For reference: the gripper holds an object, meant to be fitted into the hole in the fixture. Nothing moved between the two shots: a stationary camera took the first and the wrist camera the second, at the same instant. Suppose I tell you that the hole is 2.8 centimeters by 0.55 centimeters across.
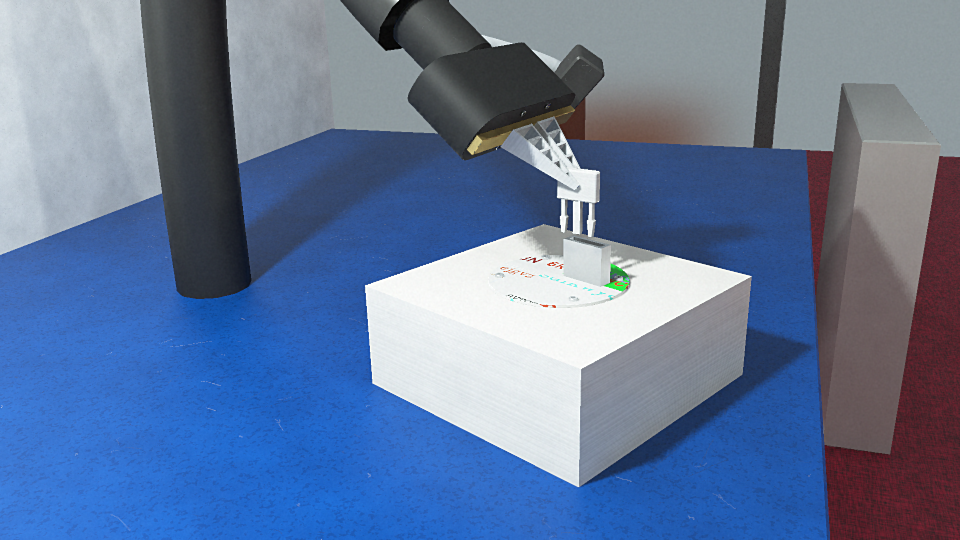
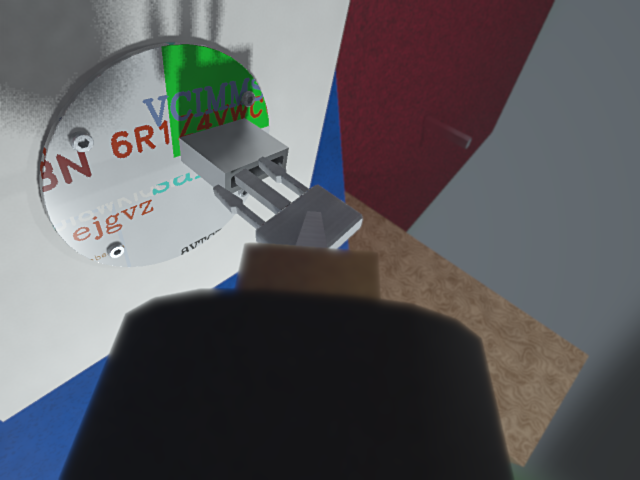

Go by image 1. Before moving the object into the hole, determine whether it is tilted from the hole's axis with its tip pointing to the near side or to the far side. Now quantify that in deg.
far side, 0.1°

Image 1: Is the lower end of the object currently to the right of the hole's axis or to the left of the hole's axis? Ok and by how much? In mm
left, 6.8 mm

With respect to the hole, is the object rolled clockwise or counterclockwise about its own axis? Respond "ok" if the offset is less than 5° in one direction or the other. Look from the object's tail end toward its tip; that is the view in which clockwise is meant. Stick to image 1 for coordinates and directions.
counterclockwise

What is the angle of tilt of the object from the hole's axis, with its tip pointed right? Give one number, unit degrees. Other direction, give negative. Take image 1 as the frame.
-0.2

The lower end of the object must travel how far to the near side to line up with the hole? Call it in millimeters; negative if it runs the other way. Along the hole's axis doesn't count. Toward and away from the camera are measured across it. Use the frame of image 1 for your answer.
10.6

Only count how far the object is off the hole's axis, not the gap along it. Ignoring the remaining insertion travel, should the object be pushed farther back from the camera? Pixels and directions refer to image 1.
No.

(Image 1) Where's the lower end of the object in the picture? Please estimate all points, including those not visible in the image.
(577,233)

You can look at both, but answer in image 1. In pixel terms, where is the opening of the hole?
(587,241)

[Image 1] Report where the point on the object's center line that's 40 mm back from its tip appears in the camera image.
(578,178)

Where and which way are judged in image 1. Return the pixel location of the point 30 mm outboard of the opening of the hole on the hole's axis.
(587,200)

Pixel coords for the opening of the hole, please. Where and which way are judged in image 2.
(258,171)

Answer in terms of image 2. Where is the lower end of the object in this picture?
(239,175)

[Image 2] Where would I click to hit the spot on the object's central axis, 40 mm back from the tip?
(319,235)

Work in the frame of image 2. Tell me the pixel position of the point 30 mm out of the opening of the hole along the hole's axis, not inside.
(313,210)

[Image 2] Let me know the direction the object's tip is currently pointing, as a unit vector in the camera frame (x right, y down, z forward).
[-0.74, -0.57, 0.36]

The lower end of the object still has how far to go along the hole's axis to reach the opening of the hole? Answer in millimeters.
2.5 mm

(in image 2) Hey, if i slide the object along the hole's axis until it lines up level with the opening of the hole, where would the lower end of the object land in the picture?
(235,172)

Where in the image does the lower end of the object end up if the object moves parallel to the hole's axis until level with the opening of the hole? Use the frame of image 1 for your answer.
(577,236)
